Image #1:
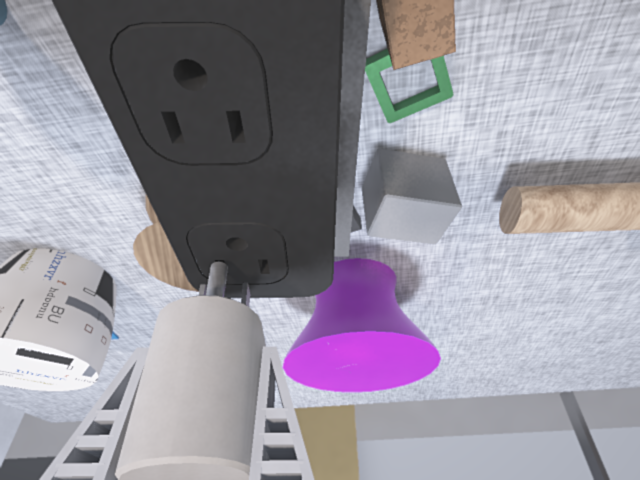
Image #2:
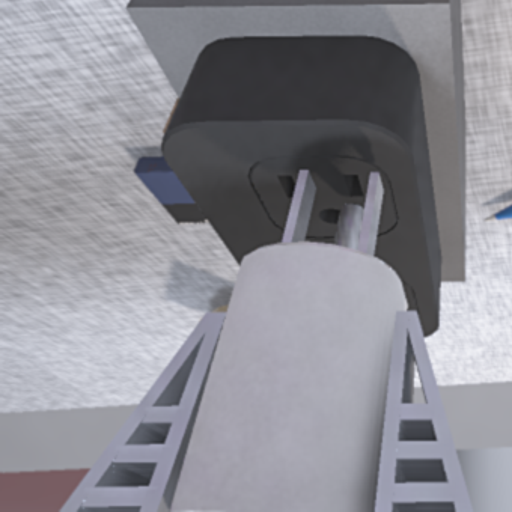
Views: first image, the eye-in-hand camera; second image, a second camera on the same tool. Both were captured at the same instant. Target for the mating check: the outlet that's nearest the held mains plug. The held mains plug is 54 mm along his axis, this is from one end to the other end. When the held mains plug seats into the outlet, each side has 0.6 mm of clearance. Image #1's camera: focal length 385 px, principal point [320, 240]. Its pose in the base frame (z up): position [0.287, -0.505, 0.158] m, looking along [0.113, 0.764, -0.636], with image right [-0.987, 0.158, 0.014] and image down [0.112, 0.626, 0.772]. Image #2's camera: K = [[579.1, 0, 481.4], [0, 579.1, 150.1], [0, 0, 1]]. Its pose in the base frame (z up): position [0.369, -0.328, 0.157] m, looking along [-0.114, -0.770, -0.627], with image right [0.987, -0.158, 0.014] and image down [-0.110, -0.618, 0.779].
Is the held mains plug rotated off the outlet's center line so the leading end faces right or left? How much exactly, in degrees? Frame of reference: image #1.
1.5 degrees left

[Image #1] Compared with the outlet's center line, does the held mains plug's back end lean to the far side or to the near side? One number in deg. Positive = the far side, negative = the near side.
-4.9

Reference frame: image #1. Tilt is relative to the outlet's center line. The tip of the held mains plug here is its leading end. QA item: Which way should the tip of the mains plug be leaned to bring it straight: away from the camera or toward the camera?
The tip should be leaned 4.9° toward the camera.

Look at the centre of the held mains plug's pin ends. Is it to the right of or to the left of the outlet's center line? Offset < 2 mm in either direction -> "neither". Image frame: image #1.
left

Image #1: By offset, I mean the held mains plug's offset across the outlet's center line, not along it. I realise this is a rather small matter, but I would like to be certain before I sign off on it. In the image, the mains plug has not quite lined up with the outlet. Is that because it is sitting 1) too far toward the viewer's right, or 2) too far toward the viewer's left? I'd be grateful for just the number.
2

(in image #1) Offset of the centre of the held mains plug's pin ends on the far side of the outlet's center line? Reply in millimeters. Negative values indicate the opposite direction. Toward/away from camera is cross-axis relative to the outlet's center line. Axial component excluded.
8
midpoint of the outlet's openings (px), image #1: [240, 256]
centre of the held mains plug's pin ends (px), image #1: [223, 278]
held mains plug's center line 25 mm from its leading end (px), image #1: [212, 356]
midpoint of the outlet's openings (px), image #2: [327, 200]
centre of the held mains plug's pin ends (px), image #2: [348, 192]
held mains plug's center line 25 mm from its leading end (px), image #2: [323, 322]
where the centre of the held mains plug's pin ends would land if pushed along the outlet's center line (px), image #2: [349, 180]
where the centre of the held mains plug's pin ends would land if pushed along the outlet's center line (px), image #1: [224, 270]
